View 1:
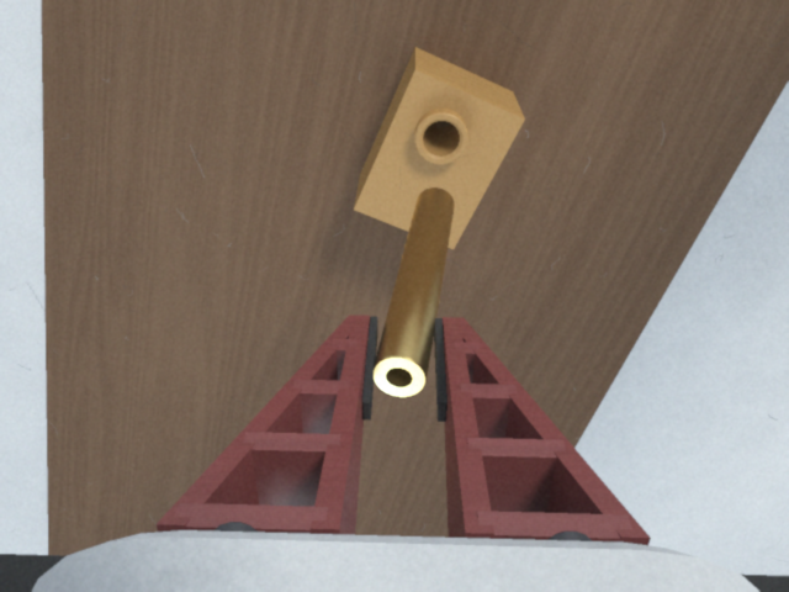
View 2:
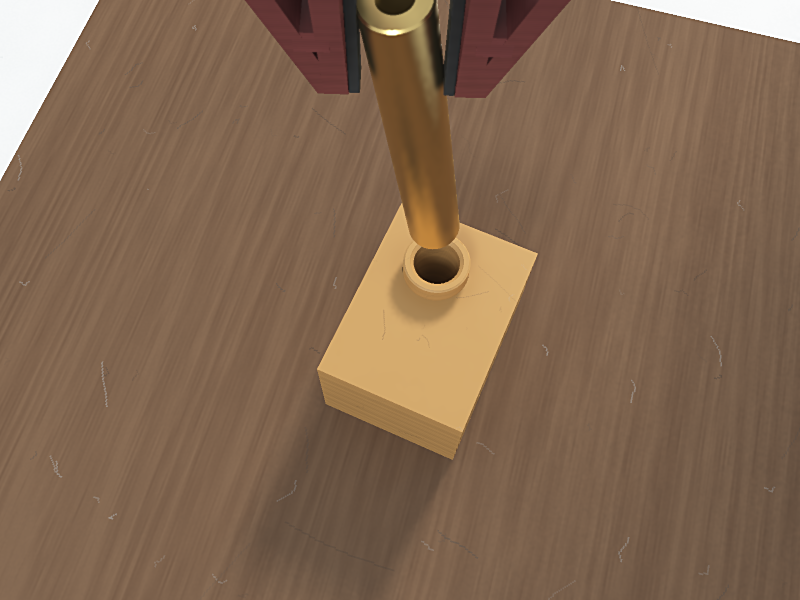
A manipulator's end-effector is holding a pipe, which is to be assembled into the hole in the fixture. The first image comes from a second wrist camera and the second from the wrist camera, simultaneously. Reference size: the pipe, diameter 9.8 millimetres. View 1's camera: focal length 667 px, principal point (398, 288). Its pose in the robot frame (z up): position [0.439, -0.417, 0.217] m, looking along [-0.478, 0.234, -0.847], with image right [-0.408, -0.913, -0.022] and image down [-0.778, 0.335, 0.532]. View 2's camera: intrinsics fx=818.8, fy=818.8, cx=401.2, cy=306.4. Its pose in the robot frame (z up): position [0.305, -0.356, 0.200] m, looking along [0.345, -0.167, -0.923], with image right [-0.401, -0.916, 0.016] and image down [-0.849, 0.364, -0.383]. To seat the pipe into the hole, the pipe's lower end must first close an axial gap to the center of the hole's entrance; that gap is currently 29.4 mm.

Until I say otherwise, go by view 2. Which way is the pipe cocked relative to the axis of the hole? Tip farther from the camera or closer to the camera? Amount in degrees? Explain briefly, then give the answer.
Tip at (433, 225)
50 mm back along its center line: (407, 69)
If it were straight, that would be at (453, 48)
The difference has a component of 23.1 px closer to the camera
At about 6.03 px/mm, that's 23.1 / 6.03 = 3.8 mm
Its rear end leans asin(3.8 / 50) = 4° that way, so its tip points farther from the camera
So: Farther, 4°
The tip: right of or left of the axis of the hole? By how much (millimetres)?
Left, 1.5 mm
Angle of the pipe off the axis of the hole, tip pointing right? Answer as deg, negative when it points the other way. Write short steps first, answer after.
Tip at (433, 225)
50 mm back along its center line: (407, 69)
If it were straight, that would be at (453, 48)
The difference has a component of 43.2 px left
At about 7.47 px/mm, that's 43.2 / 7.47 = 5.8 mm
Its rear end leans asin(5.8 / 50) = 7° that way, so its tip points right
So: 7
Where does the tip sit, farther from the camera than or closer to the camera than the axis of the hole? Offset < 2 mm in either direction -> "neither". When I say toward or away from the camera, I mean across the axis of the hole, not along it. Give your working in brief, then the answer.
View 2: tip at (433, 225), hole at (437, 261)
View 1: tip at (435, 204), hole at (441, 139)
Let g be the gap along the axis, d the offset away from view 2's camera, and s the offset to the right in view 2
s ≈ -1.5 mm
In view 2 it looks 6.7 mm out along the axis: 0.44 g + 0.9 d + 0.01 s = 6.7
In view 1 it looks 15.9 mm out along the axis: 0.34 g - 0.91 d + 0.23 s = 15.9
Solving: g = 29.3 mm, d = -6.9 mm
So: Closer
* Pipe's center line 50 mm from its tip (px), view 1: (409, 327)
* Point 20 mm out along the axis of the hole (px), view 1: (444, 166)
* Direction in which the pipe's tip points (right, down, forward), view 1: [0.15, -0.58, 0.80]
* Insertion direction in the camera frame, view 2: [-0.02, 0.38, 0.92]
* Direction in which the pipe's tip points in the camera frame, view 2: [0.11, 0.32, 0.94]
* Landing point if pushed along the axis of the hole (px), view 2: (427, 287)
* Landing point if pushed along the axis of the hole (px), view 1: (432, 161)
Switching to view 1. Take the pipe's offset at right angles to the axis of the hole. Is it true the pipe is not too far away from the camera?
No
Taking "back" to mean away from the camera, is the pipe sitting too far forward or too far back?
too far back
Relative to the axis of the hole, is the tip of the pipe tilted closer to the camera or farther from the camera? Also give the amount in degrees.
Closer, 3°
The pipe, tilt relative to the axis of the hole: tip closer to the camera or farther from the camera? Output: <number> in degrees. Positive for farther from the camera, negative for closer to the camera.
-3
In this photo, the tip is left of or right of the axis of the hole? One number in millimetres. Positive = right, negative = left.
-3.0
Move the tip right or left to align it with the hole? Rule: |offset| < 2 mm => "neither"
Right
